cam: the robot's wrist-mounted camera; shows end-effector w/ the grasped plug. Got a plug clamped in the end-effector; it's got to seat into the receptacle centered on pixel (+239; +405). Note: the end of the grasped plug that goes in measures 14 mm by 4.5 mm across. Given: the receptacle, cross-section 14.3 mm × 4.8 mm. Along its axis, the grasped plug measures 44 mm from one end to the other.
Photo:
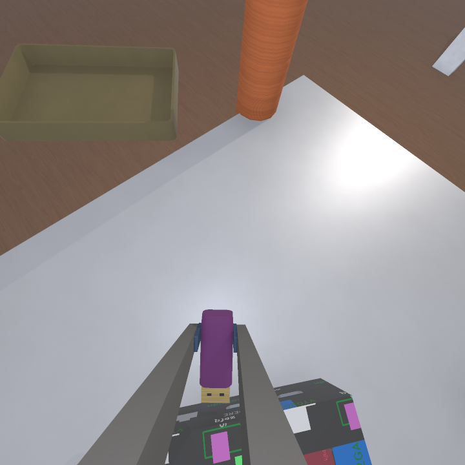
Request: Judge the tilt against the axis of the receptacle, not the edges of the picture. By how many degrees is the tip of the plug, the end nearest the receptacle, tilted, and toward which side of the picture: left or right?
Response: 8° to the left
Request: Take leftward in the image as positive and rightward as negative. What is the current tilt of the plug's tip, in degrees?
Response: 8°
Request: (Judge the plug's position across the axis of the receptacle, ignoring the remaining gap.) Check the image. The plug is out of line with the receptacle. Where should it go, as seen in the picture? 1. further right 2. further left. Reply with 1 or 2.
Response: 1
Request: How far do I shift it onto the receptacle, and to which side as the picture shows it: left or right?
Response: 11.7 mm to the right
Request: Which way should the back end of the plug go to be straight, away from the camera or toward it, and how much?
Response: Away from the camera, 22 degrees.
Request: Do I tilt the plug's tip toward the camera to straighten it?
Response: Yes.
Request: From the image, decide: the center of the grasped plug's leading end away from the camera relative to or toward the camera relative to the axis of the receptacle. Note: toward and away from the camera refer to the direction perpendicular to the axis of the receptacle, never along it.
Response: Toward
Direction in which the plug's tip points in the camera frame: [-0.02, 1.00, -0.01]
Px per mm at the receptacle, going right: 1.9
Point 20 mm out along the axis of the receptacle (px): [233, 362]
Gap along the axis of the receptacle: 6.6 mm
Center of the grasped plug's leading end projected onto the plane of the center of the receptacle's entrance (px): [217, 416]
